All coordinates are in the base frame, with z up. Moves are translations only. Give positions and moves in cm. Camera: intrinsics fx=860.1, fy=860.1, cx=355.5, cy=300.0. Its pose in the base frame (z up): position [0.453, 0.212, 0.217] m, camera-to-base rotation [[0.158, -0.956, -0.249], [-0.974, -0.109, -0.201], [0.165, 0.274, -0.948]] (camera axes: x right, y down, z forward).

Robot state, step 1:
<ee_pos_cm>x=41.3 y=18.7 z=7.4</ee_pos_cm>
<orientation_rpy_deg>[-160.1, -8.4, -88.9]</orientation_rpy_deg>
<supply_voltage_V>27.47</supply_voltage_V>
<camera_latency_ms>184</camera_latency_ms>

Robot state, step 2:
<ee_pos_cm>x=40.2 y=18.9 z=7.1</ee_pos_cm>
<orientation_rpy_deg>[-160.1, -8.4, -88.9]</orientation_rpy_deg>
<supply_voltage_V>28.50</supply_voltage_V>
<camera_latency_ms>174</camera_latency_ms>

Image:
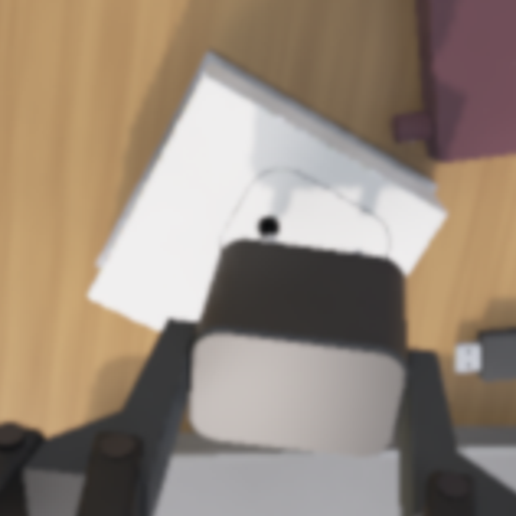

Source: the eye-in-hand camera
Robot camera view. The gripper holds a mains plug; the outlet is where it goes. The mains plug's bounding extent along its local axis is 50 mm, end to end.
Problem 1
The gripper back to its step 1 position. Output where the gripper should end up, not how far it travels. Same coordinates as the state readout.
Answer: x=41.3 y=18.7 z=7.4
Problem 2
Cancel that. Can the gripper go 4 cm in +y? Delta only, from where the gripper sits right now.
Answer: x=0.0 y=4.0 z=0.0
